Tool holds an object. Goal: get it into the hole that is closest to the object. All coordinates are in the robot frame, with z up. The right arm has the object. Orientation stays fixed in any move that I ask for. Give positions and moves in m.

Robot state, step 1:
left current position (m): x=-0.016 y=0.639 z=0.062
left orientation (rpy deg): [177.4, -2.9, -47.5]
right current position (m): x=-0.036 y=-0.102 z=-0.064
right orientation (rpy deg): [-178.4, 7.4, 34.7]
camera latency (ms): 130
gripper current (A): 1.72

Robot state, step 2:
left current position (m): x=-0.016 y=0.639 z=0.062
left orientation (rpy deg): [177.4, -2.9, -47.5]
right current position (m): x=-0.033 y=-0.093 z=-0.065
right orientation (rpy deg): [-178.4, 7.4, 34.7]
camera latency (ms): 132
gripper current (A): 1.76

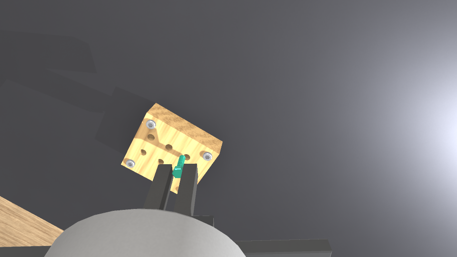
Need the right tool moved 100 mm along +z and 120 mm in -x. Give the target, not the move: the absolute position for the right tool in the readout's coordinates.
x=-0.153 y=-0.093 z=0.035
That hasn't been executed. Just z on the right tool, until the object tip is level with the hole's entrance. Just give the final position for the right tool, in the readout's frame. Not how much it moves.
x=-0.033 y=-0.093 z=-0.066
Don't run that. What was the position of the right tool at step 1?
x=-0.036 y=-0.102 z=-0.064
